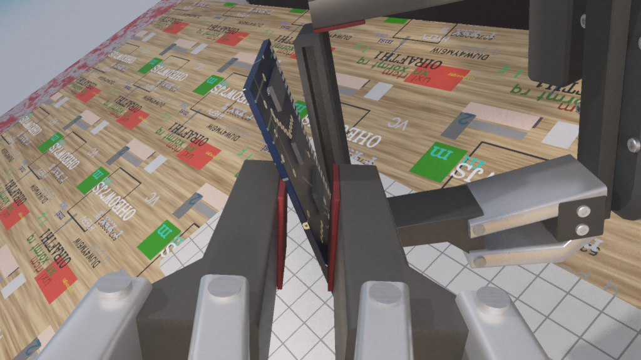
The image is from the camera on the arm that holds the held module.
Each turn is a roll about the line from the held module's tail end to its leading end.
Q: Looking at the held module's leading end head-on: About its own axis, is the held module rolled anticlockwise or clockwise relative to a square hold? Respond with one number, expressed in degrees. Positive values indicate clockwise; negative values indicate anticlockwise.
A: 22

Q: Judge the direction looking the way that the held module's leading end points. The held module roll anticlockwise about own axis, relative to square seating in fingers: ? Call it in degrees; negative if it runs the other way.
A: 22

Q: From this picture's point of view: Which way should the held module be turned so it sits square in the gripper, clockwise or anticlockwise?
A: Clockwise

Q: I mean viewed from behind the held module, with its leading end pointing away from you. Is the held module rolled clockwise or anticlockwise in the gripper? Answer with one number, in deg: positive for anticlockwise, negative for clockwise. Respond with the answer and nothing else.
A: 22
